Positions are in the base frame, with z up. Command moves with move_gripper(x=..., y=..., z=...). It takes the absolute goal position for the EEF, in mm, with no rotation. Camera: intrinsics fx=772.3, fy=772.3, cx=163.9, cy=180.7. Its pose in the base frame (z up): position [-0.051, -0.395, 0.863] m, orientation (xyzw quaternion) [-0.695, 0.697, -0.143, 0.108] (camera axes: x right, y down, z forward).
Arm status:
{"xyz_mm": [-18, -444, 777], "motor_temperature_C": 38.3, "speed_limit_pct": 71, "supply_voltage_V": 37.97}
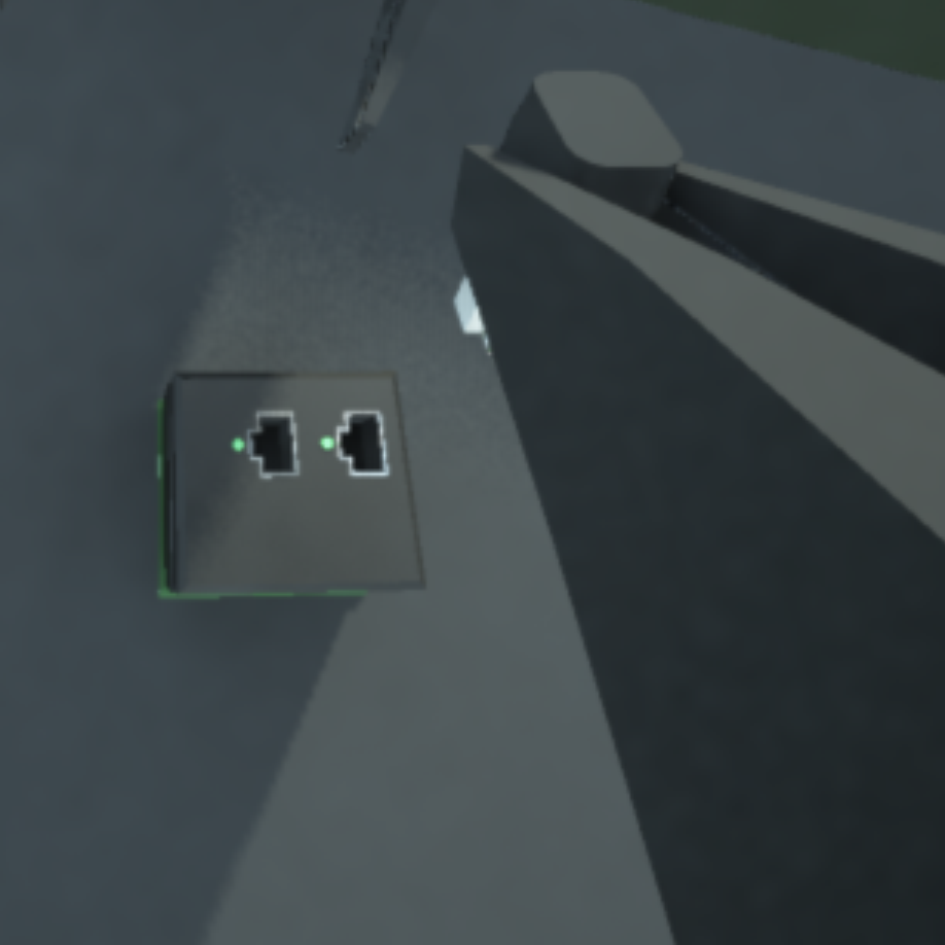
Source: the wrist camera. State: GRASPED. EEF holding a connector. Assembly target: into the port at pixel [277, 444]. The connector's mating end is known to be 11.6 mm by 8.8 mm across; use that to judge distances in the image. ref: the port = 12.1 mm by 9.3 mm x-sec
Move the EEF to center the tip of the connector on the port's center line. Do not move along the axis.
move_gripper(x=-26, y=-427, z=778)
